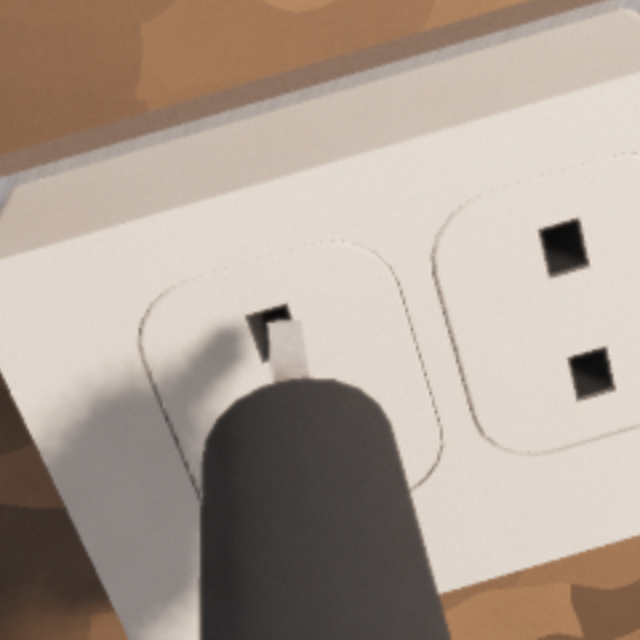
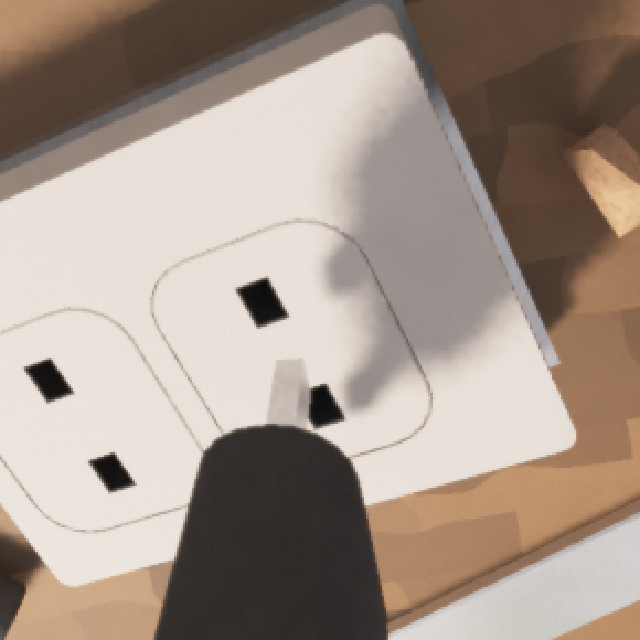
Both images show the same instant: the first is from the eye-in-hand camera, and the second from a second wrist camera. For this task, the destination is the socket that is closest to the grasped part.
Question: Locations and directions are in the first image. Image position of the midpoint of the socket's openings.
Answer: (296, 396)
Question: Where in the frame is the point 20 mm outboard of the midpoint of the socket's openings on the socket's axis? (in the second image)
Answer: (282, 452)
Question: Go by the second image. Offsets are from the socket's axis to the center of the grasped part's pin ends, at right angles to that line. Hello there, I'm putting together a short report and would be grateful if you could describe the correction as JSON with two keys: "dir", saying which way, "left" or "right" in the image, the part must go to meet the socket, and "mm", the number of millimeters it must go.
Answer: {"dir": "left", "mm": 3.2}
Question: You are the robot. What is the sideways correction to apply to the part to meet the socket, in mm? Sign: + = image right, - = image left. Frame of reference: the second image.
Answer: -3.2 mm
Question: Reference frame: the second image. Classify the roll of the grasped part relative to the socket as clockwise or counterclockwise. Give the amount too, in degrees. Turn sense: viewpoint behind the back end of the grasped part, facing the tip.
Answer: 15° clockwise
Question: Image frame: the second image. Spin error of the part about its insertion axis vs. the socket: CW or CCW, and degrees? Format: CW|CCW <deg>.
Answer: CW 15
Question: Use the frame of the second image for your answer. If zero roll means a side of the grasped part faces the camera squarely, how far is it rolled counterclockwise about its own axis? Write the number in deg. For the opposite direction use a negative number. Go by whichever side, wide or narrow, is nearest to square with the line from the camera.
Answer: 14
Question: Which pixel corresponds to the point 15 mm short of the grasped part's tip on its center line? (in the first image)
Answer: (297, 512)
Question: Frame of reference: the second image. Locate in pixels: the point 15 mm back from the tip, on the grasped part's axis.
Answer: (298, 519)
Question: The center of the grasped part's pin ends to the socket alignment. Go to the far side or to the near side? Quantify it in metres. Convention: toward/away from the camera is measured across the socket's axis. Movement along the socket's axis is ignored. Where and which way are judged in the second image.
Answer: 0.0054 m to the near side
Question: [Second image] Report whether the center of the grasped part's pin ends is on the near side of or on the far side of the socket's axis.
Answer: far side
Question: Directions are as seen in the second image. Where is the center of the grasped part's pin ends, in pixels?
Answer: (306, 430)
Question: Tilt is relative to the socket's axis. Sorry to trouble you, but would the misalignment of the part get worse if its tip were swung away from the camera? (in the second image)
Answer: No
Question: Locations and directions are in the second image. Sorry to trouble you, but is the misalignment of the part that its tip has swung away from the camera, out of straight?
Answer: No
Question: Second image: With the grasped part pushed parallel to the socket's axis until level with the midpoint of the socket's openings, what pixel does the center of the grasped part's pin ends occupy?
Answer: (309, 384)
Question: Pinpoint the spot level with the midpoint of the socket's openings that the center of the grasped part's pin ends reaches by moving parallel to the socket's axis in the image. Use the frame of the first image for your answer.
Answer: (282, 361)
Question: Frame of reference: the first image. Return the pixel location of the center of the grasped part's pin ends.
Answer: (286, 415)
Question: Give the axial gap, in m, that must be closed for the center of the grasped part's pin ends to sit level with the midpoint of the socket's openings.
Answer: 0.0101 m
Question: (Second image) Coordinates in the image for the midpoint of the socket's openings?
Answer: (292, 356)
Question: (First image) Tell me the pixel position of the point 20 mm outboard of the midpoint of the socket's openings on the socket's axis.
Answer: (306, 518)
